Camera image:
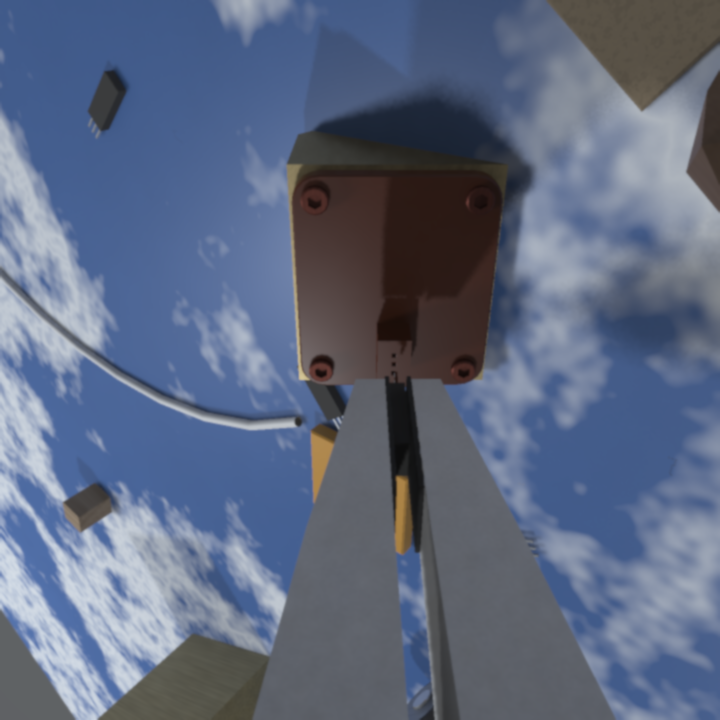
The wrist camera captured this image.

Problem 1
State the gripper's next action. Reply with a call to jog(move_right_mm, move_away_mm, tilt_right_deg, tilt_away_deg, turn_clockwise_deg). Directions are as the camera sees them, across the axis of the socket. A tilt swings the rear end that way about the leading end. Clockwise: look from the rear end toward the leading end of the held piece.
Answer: jog(0.0, -0.1, 1, 0, 0)

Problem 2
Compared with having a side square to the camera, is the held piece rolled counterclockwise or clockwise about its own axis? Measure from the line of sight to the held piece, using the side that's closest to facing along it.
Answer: Clockwise
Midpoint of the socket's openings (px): (393, 364)
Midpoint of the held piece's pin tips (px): (395, 381)
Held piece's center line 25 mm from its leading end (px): (399, 448)
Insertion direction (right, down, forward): [0.00, -0.52, 0.85]
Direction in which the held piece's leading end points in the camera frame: [0.01, -0.52, 0.85]
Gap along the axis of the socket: 7.7 mm
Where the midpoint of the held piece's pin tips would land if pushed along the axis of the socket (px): (393, 364)
